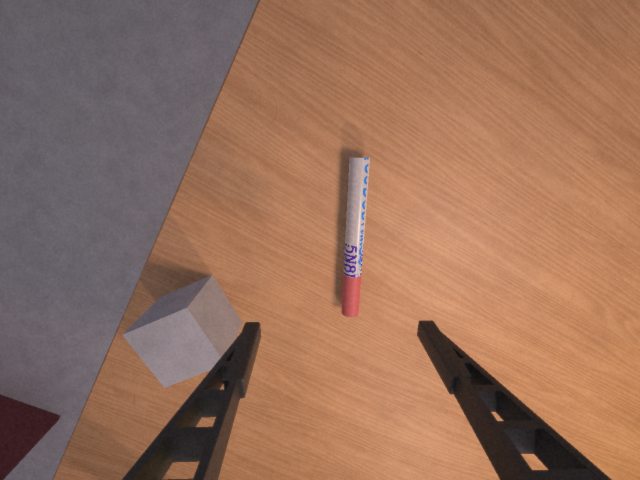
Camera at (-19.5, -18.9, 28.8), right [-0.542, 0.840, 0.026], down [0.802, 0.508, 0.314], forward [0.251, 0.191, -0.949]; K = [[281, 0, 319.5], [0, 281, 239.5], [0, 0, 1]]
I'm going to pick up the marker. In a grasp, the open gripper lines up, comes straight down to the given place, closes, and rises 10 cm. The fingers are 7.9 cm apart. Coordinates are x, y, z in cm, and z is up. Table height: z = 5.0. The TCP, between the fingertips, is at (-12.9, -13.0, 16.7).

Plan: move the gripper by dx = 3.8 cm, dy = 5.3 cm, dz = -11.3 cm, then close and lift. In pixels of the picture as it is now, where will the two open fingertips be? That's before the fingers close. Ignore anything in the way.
(310, 309) and (393, 309)

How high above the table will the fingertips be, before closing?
0.4 cm

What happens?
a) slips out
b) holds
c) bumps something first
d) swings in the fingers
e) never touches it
b
